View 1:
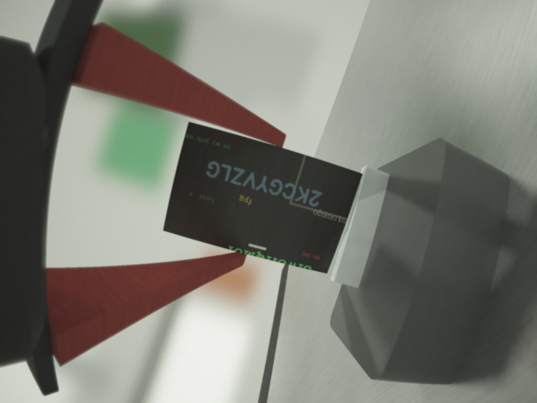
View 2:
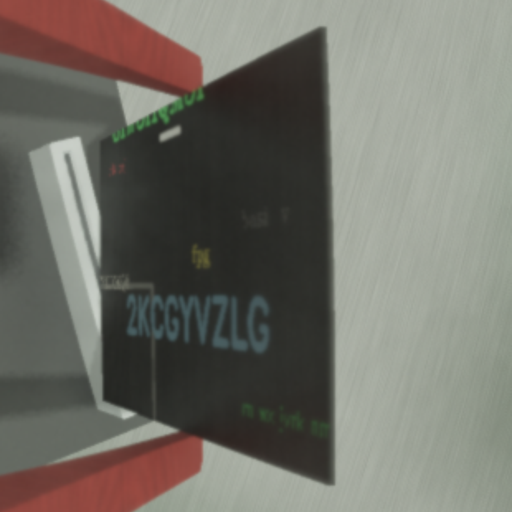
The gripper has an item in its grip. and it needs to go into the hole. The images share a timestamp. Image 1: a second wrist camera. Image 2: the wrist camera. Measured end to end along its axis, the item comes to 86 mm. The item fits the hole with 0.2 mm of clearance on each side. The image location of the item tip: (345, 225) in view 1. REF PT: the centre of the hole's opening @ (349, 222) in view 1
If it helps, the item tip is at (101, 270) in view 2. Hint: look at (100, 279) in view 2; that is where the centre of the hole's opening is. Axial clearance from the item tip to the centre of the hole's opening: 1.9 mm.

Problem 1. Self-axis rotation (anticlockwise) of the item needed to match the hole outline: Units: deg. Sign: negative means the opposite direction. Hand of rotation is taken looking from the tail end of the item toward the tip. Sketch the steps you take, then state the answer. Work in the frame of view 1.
Across its tip, its midline runs from (327, 271) to (361, 176)
Matched to the hole, that would run from (332, 275) to (356, 176)
So it's rolled about 16° clockwise
So: 16
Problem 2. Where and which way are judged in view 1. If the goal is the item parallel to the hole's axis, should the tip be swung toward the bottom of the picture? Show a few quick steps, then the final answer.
Tip at (345, 225)
50 mm back along its center line: (247, 198)
If it were straight, that would be at (248, 194)
The difference has a component of 3.6 px toward the bottom of the picture
At about 2.11 px/mm, that's 3.6 / 2.11 = 1.7 mm
Its tail end leans asin(1.7 / 50) = 2° that way, so its tip points toward the top of the picture
So: yes
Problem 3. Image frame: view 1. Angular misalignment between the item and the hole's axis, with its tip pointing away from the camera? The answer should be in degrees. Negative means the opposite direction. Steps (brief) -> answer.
If it were straight, the item would be seen about 73° from end-on
It's seen about 68° from end-on
Its tail end leans 73 - 68 = 5° nearer to the camera, so its tip points further from the camera
So: 5
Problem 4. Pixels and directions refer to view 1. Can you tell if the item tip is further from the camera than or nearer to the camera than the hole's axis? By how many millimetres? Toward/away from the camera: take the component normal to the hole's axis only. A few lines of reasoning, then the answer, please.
View 1: tip at (345, 225), hole at (349, 222)
View 2: tip at (101, 270), hole at (100, 279)
Let g be the gap along the axis, d the offset away from view 1's camera, and s the offset downward in view 1
s ≈ 2.0 mm
In view 1 it looks 1.8 mm out along the axis: 0.95 g + 0.3 d = 1.8
In view 2 it looks 0.3 mm out along the axis: 0.4 g + 0.9 d - 0.17 s = 0.3
Solving: g = 1.9 mm, d = -0.2 mm
So: nearer, 0.2 mm
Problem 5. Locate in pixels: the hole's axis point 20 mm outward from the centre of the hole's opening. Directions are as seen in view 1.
(312, 210)
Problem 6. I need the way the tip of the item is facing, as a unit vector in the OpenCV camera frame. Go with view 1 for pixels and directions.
[0.96, 0.27, 0.11]
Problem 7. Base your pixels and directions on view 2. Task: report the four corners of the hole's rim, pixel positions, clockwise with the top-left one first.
(66, 158), (71, 157), (135, 396), (129, 398)
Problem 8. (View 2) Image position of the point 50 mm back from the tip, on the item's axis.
(201, 263)
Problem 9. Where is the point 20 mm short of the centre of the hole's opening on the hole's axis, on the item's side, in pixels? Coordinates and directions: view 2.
(142, 280)
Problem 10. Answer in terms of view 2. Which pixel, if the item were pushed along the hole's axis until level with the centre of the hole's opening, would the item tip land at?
(98, 270)
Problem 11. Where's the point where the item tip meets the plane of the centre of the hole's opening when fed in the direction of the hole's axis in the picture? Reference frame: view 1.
(348, 226)
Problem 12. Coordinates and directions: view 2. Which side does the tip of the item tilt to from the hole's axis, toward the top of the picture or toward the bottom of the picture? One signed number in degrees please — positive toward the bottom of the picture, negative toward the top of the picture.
1
